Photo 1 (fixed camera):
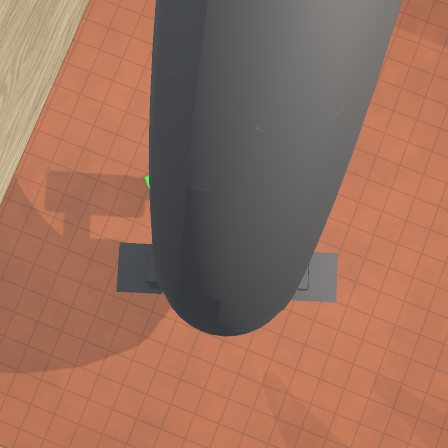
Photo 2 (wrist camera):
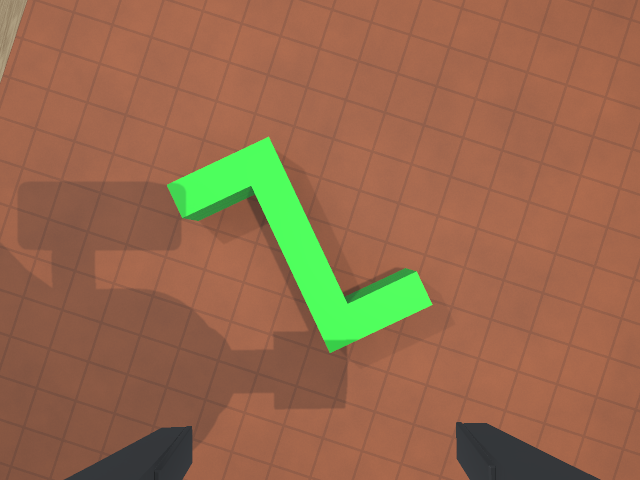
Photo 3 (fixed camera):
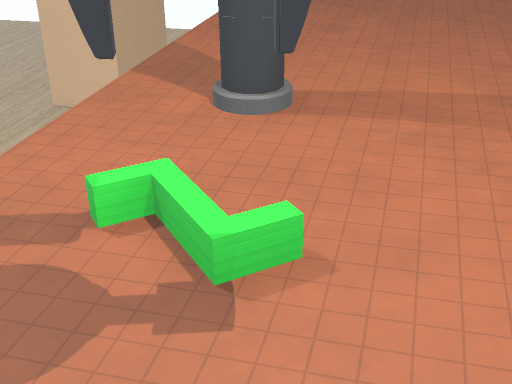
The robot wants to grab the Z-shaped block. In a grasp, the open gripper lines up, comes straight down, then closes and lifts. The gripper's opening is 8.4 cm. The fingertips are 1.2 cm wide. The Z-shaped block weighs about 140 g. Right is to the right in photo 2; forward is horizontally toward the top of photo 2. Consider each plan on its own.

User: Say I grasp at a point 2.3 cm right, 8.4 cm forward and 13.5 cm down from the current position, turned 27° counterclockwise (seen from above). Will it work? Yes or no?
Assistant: No

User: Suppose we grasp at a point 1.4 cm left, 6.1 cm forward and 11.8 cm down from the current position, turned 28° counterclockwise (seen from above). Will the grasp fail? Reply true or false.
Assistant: false

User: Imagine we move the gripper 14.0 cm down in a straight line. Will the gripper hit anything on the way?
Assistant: No.

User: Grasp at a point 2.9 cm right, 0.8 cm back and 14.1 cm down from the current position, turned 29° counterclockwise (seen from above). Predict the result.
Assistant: The fingers miss it, and close on air.

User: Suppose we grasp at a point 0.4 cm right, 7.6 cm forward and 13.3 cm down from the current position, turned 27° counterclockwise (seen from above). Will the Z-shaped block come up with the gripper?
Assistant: Yes.

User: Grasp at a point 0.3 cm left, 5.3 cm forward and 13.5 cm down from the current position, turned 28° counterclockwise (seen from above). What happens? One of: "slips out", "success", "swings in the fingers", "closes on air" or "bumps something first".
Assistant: success

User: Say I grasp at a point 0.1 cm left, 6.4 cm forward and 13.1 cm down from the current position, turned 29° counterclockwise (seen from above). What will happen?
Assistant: It's held firmly, and lifts cleanly.

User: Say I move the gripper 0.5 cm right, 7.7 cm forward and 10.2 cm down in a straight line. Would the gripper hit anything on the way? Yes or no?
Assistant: No

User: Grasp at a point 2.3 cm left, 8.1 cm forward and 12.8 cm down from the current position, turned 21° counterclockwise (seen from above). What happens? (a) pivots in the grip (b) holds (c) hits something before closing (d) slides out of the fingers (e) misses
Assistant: b

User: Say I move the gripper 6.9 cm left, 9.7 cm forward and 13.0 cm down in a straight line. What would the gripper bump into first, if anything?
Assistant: The Z-shaped block

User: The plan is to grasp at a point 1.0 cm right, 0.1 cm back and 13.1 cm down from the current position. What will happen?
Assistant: A finger catches its edge, and pushes it aside.

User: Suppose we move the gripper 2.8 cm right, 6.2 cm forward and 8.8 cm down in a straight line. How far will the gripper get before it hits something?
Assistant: All the way

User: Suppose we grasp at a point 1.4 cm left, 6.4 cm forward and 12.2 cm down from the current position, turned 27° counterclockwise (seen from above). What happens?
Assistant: It's held firmly, and lifts cleanly.
